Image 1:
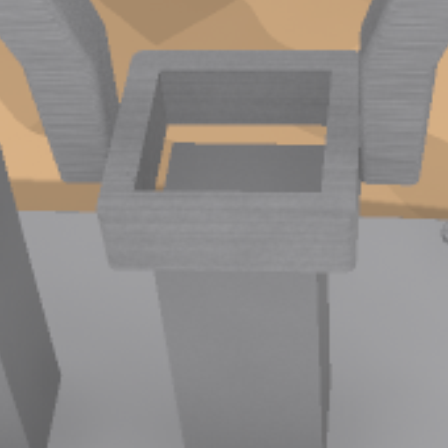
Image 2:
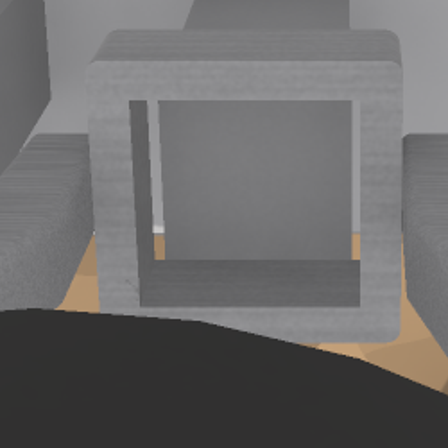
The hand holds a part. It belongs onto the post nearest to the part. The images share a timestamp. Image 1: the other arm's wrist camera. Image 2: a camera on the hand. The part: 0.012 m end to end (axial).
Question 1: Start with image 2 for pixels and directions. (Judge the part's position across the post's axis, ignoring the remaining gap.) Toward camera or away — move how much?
3 mm away from the camera.
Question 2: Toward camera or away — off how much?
3 mm toward the camera.
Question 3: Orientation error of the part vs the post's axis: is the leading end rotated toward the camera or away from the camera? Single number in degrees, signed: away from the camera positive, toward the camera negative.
0
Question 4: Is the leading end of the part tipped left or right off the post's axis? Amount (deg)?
Right, 1 degree
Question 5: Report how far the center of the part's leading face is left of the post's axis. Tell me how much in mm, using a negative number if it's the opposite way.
+1
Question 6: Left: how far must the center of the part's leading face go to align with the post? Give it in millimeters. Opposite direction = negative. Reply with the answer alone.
-1
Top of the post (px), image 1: [241, 198]
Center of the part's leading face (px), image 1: [241, 183]
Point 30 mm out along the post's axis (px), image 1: [229, 44]
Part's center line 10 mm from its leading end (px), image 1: [236, 135]
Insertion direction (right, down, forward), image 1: [-0.04, 0.55, 0.83]
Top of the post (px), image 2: [257, 183]
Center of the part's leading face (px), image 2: [255, 165]
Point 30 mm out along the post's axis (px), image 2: [239, 305]
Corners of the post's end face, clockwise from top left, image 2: [157, 94], [352, 93], [352, 268], [165, 269]
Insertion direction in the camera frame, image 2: [-0.02, -0.27, 0.96]
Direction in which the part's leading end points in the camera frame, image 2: [0.00, -0.27, 0.96]
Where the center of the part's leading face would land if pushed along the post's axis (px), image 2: [255, 164]
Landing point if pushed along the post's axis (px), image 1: [241, 185]
